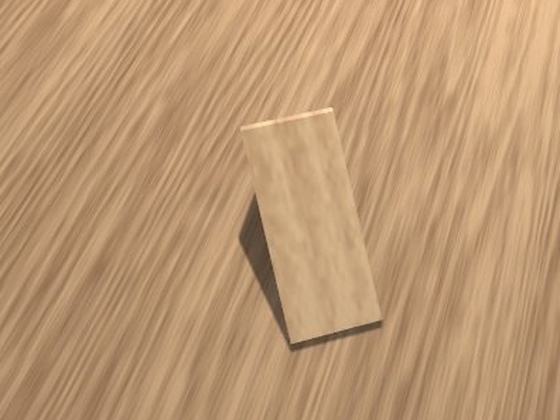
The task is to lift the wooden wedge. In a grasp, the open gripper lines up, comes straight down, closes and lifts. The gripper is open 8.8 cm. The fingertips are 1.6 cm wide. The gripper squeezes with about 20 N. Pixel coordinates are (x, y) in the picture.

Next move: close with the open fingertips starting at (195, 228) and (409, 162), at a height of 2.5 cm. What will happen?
It's held firmly, and lifts cleanly.
